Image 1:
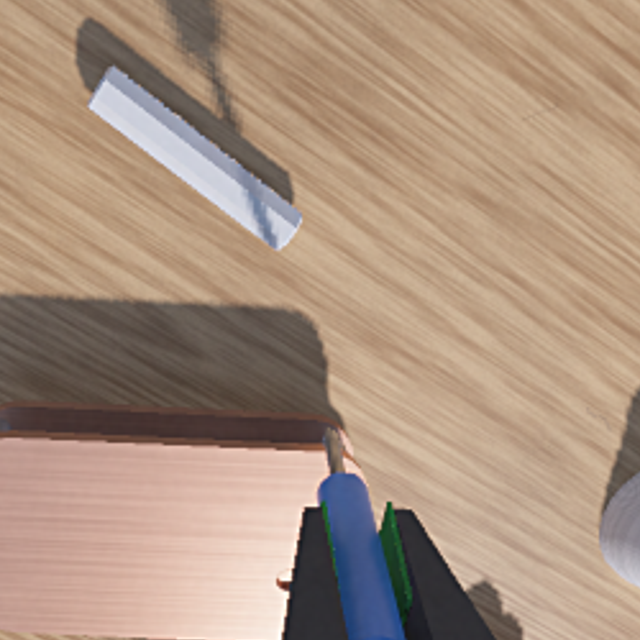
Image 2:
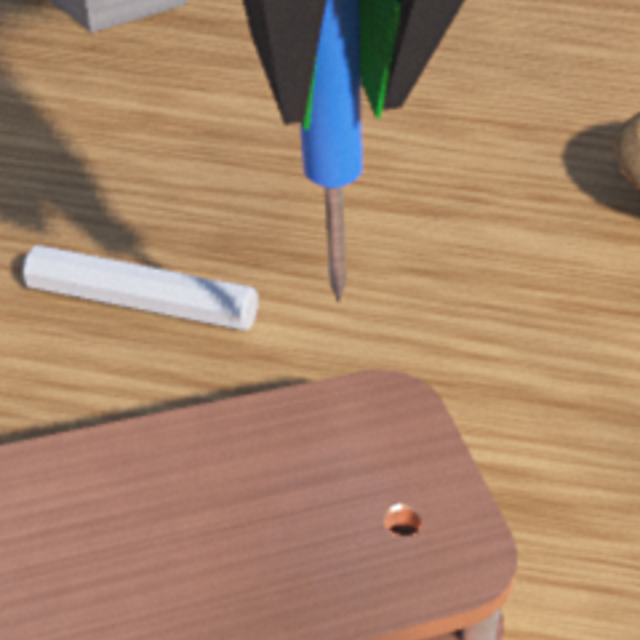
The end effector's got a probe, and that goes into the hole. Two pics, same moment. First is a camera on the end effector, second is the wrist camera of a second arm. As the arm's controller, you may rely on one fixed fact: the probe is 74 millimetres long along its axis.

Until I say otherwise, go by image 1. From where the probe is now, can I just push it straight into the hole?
Not yet. Tilt the probe's tail end 4 degrees right, pivoting on its leading end. Move the probe 16 mm left and 36 mm farther from the camera. Then push it straight in.
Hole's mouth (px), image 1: (288, 580)
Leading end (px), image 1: (328, 428)
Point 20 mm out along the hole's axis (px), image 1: (299, 632)
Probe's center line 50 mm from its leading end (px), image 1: (357, 570)
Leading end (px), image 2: (338, 301)
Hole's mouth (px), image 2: (403, 520)
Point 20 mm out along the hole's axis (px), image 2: (410, 424)
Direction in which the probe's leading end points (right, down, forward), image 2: [-0.03, 0.68, 0.73]
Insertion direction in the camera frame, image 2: [-0.06, 0.72, 0.69]
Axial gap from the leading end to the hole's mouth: 8 mm
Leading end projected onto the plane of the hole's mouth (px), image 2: (338, 339)
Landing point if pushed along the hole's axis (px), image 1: (322, 412)

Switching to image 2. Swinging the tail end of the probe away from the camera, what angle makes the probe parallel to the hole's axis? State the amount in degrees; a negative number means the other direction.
3

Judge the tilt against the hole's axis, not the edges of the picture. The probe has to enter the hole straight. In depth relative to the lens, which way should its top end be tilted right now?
Away from the lens
